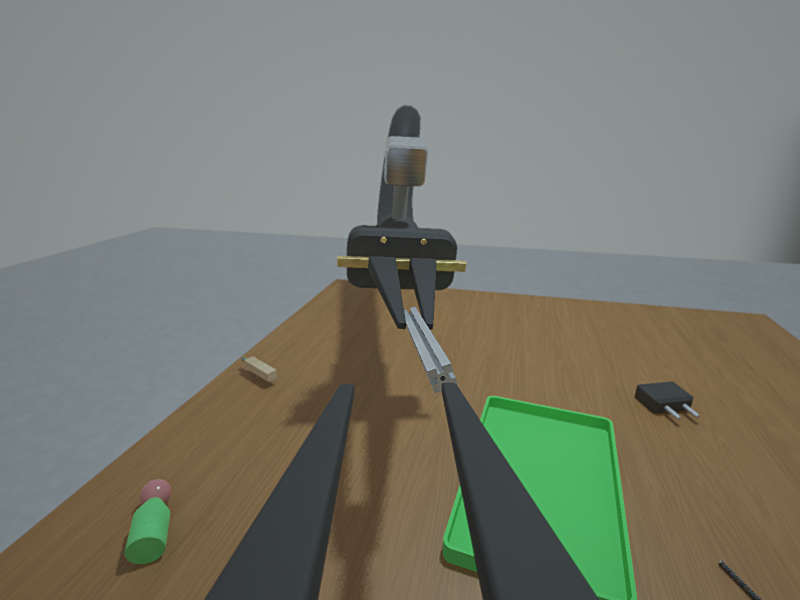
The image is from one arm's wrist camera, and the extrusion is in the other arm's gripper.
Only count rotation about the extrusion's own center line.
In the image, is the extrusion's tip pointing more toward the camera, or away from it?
toward
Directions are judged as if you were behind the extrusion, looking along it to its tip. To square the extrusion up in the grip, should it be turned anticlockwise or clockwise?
anticlockwise
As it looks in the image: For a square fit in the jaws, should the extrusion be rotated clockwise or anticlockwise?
clockwise
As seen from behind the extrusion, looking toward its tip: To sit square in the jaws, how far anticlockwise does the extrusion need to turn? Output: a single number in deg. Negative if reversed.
21
